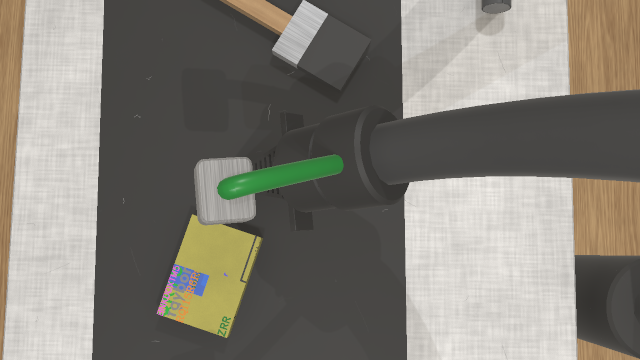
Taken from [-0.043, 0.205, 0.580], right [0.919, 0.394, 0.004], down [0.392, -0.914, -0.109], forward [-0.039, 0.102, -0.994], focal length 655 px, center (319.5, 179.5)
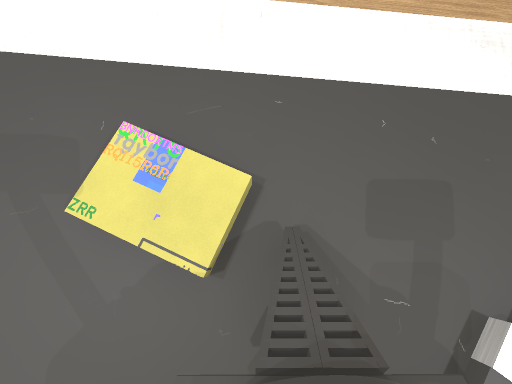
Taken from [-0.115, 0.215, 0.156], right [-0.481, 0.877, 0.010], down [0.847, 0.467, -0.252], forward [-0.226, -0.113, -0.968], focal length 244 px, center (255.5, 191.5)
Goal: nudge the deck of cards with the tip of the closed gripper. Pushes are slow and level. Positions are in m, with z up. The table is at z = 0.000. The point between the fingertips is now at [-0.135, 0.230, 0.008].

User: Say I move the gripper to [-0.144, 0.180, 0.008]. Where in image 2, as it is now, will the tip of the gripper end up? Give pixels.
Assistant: [227, 185]

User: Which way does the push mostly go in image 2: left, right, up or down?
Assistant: left

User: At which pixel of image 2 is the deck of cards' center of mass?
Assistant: [165, 196]

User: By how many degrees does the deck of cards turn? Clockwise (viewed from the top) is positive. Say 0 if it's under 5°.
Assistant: -13

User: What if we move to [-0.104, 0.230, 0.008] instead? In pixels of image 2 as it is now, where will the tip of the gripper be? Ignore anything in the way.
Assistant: [266, 284]
